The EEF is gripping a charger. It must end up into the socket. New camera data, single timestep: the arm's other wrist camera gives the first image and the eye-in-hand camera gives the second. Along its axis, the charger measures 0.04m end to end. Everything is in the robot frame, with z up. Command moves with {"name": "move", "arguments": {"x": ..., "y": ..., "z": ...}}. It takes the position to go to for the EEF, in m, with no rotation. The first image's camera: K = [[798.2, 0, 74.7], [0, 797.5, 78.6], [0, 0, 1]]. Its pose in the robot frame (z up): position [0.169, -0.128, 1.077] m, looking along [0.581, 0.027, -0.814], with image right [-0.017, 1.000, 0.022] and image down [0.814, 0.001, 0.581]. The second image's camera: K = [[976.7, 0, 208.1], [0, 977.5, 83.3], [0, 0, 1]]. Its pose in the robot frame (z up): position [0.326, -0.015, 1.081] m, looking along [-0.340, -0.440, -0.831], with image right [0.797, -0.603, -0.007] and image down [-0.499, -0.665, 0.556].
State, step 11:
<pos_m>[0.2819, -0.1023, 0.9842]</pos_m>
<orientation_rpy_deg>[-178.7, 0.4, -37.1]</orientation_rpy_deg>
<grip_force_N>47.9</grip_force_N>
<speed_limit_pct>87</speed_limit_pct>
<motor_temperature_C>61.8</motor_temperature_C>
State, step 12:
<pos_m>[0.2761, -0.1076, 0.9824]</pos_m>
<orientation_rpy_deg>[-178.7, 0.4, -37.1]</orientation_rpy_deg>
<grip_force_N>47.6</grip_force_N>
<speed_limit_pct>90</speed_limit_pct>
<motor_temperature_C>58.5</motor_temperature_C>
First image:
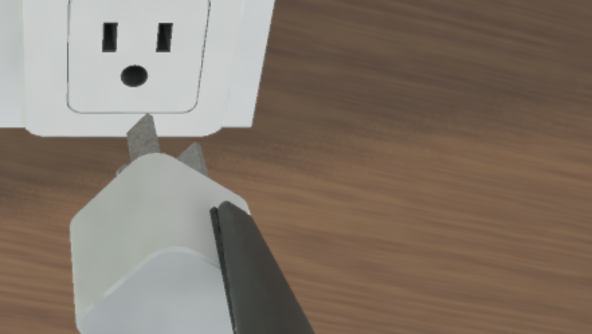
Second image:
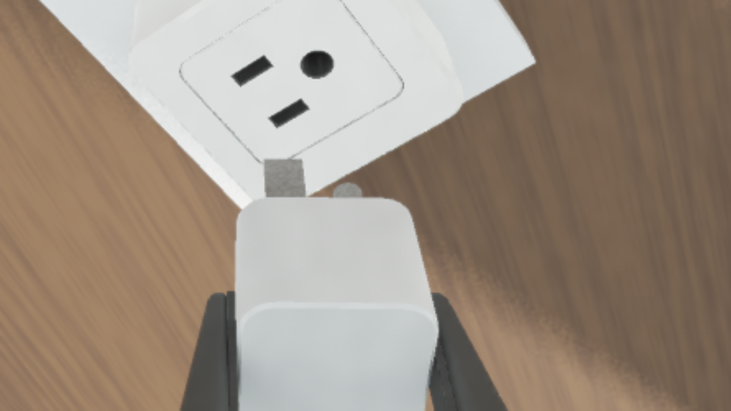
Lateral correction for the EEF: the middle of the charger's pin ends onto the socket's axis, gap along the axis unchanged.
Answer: {"name": "move", "arguments": {"x": 0.2752, "y": -0.1070, "z": 0.9824}}
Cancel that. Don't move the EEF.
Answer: {"name": "move", "arguments": {"x": 0.2761, "y": -0.1076, "z": 0.9824}}
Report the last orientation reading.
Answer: [-178.7, 0.4, -37.1]
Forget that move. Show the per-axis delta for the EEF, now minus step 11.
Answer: [-0.0058, -0.0053, -0.0018]
